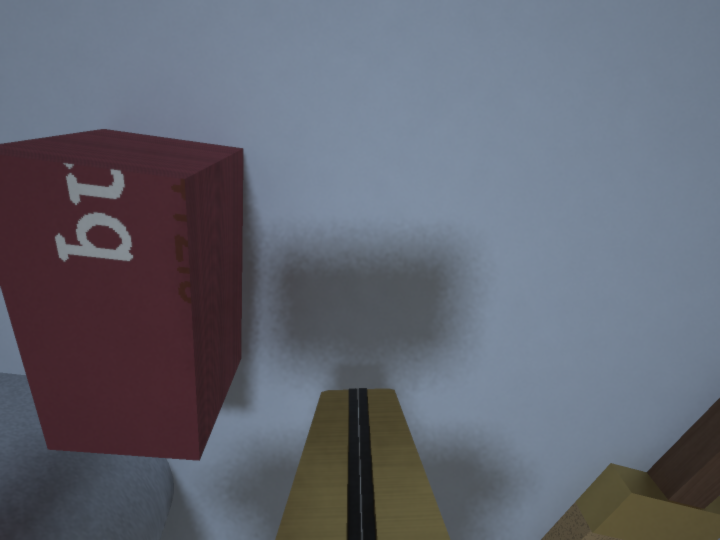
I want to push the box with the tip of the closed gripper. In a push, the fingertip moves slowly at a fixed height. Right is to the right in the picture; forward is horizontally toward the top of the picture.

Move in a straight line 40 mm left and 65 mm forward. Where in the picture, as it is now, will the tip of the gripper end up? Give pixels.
(132, 125)

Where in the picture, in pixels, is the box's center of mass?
(150, 291)

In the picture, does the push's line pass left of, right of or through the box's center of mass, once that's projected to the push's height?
Right of it

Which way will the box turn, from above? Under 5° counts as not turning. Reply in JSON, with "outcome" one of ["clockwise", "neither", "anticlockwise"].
{"outcome": "anticlockwise"}

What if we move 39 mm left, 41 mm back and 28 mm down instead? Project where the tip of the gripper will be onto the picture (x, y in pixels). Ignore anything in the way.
(248, 428)

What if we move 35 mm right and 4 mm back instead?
(490, 409)

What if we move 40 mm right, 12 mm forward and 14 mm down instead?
(503, 326)

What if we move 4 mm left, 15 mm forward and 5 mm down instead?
(339, 337)

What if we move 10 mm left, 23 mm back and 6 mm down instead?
(325, 442)
